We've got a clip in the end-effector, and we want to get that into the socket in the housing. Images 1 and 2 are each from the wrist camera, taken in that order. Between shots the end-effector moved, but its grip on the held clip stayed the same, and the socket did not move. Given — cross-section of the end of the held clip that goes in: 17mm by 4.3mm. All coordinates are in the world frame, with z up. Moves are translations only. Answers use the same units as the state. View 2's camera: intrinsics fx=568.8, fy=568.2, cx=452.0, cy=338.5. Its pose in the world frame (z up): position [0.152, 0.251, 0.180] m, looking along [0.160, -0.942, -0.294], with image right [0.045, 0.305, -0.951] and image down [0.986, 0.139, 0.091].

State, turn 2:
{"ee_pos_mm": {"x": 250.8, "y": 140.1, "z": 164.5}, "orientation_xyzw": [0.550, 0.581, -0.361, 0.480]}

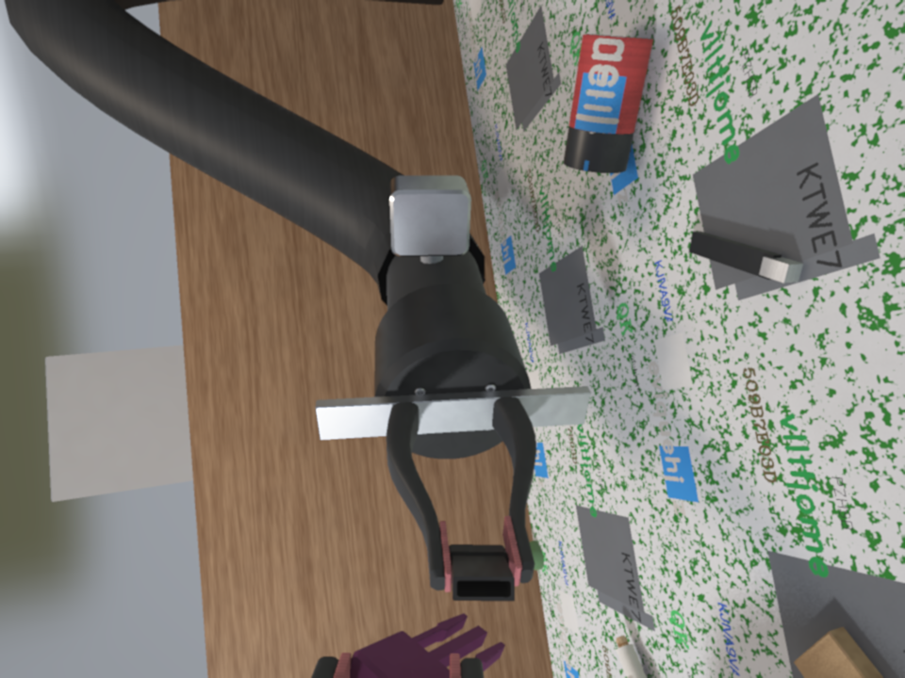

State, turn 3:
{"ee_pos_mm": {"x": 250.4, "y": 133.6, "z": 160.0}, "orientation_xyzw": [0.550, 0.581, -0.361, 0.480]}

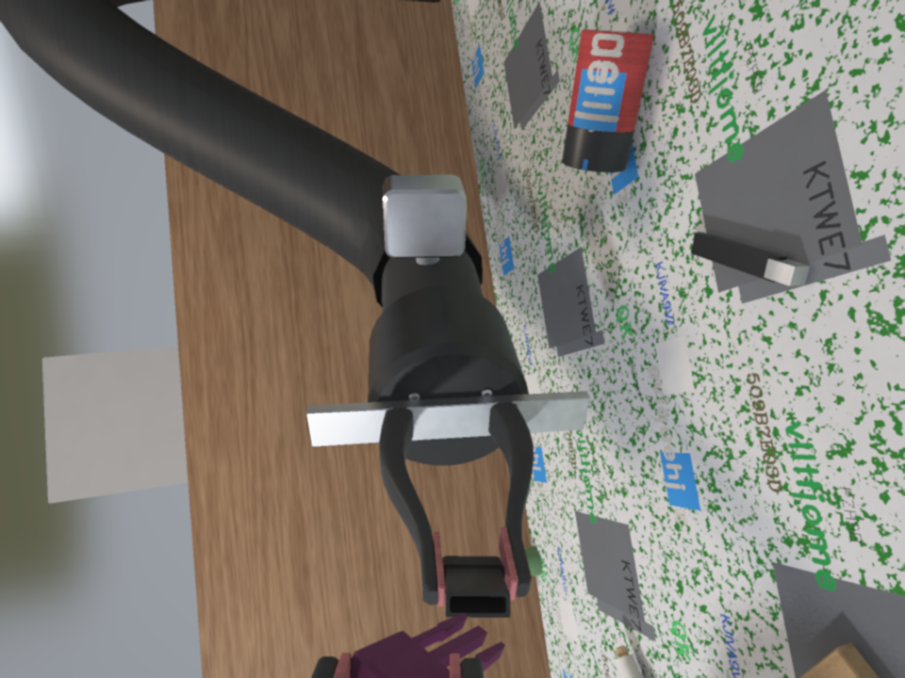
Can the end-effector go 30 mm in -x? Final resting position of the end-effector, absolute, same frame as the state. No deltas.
{"x": 220.4, "y": 133.6, "z": 160.0}

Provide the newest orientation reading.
[0.550, 0.581, -0.361, 0.480]

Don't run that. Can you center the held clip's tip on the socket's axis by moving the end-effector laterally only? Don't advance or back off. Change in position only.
{"x": -4.4, "y": -1.3, "z": -0.5}
